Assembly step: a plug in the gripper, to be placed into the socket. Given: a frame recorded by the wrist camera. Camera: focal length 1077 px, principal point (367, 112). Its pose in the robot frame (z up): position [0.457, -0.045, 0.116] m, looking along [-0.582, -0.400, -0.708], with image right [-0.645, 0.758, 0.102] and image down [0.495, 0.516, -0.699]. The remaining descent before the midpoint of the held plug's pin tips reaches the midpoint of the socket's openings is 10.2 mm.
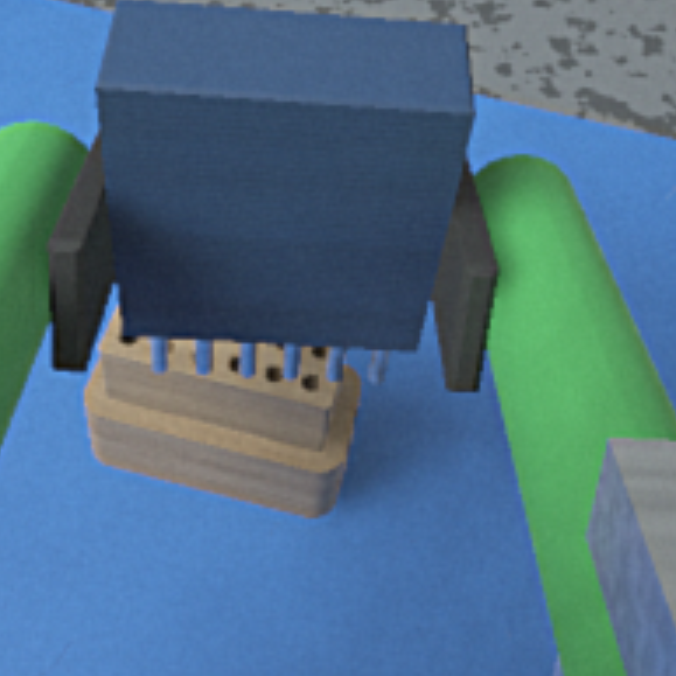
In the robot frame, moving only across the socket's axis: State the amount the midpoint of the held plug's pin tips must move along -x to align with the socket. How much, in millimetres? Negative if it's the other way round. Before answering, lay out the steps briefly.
Move right ≈ -3.9 mm, along [-0.68, 0.73, 0.00]
Move to the far side ≈ 7.3 mm, along [-0.73, -0.68, 0.00]
x: -3.9 × -0.68 + 7.3 × -0.73 = -2.7 mm
Answer: 2.7
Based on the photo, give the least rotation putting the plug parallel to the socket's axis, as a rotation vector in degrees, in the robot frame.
[0, 0, 0]
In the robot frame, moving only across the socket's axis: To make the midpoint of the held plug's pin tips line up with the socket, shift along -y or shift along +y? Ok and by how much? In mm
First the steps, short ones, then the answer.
Move right ≈ -3.9 mm, along [-0.68, 0.73, 0.00]
Move to the far side ≈ 7.3 mm, along [-0.73, -0.68, 0.00]
y: -3.9 × 0.73 + 7.3 × -0.68 = -7.8 mm
Answer: 7.8 mm -y
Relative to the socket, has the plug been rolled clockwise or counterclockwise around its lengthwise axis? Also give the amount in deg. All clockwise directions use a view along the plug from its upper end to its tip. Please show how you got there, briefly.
Across its tip, its midline runs from (163, 347) to (376, 358)
Matched to the socket, that would run from (168, 327) to (373, 378)
So it's rolled about 13° counterclockwise
Answer: 13° counterclockwise
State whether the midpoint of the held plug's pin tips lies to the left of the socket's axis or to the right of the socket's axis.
Right
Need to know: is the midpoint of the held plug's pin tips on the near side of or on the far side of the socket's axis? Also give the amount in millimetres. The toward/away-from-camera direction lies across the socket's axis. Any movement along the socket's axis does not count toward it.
7.3 mm to the near side
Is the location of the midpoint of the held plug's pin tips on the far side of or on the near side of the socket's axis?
Near side
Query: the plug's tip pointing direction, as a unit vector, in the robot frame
[0.00, 0.00, -1.00]
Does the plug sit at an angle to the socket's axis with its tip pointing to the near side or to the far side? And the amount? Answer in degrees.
0°
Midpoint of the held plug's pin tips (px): (270, 352)
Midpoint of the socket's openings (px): (225, 343)
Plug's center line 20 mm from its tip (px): (281, 196)
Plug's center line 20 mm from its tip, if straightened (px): (281, 196)
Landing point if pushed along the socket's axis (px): (266, 414)
